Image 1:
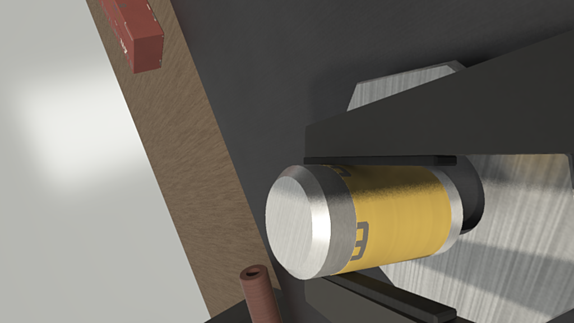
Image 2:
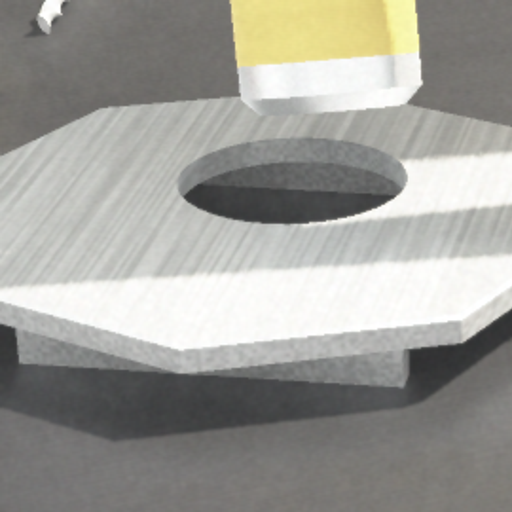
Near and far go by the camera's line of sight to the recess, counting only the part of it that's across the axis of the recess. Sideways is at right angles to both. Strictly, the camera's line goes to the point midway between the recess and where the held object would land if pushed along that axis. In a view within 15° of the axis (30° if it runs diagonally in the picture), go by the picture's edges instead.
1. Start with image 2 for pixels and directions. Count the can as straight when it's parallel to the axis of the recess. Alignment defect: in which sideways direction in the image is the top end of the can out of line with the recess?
Left

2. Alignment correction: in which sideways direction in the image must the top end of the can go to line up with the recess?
Right

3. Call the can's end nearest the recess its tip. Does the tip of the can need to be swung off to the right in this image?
No.

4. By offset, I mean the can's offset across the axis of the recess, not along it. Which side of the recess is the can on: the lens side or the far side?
the lens side

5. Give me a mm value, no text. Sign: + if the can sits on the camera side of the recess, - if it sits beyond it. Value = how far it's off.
1.0

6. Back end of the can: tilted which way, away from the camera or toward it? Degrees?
Away from the camera, 19°

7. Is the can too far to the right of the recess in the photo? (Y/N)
Y
